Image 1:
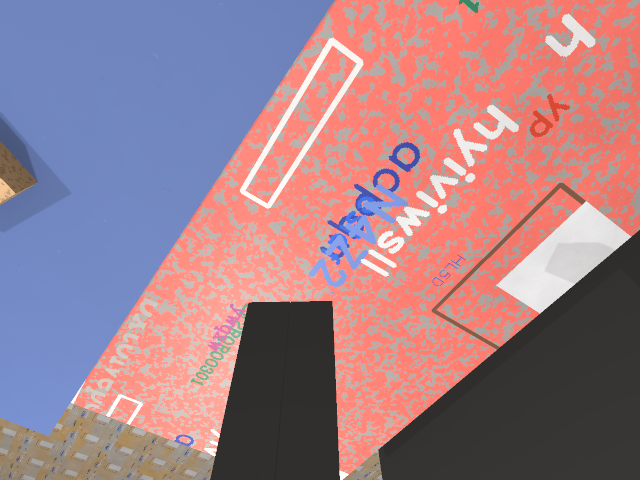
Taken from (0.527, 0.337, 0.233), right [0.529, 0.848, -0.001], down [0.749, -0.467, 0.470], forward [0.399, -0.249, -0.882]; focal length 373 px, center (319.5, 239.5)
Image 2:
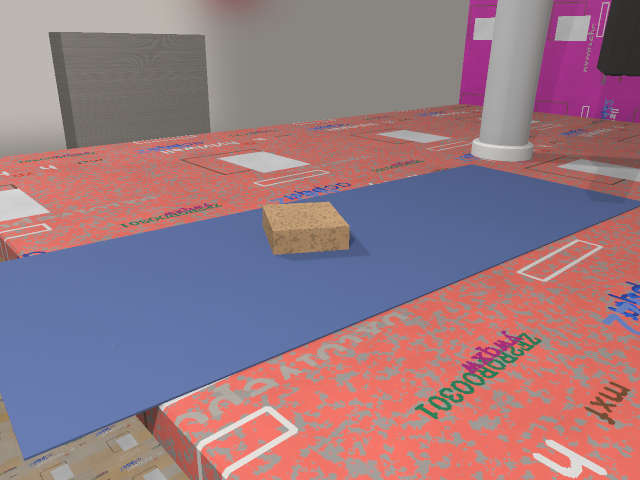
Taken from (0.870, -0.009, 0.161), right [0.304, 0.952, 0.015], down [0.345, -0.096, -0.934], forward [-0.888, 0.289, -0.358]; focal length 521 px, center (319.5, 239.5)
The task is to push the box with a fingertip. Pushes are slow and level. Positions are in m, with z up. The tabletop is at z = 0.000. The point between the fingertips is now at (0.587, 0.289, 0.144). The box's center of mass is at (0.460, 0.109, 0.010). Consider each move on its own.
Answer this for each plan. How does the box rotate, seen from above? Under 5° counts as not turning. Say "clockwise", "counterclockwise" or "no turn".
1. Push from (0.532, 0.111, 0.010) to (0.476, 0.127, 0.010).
counterclockwise
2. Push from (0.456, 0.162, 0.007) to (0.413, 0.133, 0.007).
counterclockwise
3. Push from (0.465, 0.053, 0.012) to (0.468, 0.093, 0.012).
counterclockwise
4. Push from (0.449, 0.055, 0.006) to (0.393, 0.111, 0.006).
clockwise
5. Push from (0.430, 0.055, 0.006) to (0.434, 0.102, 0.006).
clockwise
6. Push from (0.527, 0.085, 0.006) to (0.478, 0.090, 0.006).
clockwise
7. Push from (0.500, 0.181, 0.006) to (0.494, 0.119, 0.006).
clockwise
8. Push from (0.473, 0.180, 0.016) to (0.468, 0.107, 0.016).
clockwise
